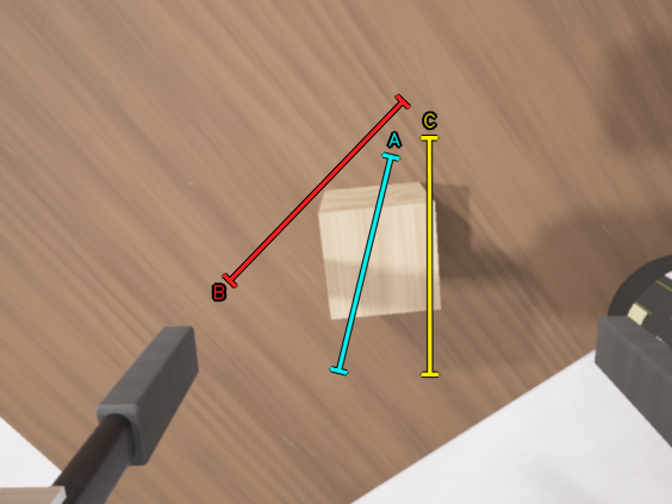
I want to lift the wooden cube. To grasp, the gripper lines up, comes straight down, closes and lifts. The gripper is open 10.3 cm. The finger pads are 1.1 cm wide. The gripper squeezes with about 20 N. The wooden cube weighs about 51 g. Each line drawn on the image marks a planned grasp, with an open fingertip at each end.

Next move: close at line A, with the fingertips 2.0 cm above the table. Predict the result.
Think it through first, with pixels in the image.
Open fingertips: (338, 370) and (390, 156)
Way in: clear.
The fingers overlap it by 2.4 cm from their tips.
Width at the pads: 4.7 cm
Once gripped, the pads press on it about 15° from head-on.
Weight: about 51 g
Center of mass: (378, 245), 0.4 cm horizontally from the middle of where it's gripped
The pads can hold that.
Answer: It's held firmly, and lifts cleanly.
